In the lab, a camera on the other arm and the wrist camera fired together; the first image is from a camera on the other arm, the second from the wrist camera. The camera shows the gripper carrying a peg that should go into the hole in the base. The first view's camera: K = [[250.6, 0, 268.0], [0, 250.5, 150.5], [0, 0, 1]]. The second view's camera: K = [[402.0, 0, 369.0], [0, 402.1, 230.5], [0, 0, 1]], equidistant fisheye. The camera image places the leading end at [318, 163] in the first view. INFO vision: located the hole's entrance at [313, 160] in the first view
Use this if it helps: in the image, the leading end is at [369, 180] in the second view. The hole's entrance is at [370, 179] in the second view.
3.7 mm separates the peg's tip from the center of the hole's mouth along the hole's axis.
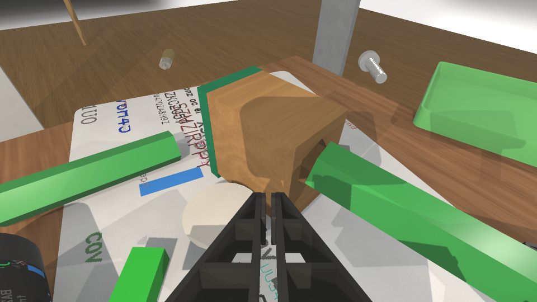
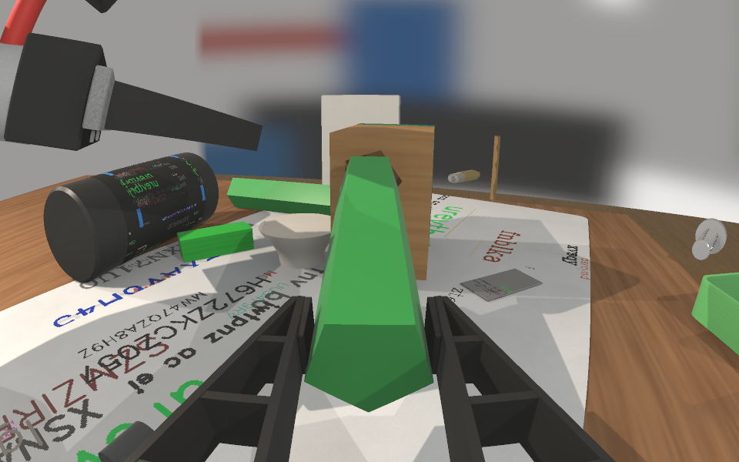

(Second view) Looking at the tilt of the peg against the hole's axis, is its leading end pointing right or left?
left

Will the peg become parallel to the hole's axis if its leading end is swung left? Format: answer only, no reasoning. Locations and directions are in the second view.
no

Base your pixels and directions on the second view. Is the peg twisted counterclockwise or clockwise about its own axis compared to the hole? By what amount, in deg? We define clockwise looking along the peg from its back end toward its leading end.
19 deg clockwise

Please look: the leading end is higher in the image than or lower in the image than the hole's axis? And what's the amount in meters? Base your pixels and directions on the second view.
0.000 m

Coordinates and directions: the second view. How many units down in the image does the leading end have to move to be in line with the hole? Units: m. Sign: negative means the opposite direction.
0.000

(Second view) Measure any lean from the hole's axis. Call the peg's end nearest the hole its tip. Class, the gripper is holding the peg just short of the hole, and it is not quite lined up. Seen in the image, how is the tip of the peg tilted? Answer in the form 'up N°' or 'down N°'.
up 7°

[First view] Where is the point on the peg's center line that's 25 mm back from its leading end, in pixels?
[355, 185]

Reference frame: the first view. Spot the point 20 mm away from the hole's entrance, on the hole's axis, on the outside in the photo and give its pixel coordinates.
[341, 178]

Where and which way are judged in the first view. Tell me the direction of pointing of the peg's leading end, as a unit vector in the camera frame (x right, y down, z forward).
[-0.81, -0.49, 0.31]

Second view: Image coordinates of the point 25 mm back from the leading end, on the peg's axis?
[369, 198]

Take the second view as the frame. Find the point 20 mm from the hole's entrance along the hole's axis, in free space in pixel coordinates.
[363, 188]

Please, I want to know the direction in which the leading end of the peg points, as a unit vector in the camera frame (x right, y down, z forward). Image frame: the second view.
[0.00, -0.43, 0.90]

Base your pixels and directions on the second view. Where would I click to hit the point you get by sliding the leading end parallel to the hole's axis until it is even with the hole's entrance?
[370, 179]

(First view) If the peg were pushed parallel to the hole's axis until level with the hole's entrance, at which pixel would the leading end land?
[313, 160]
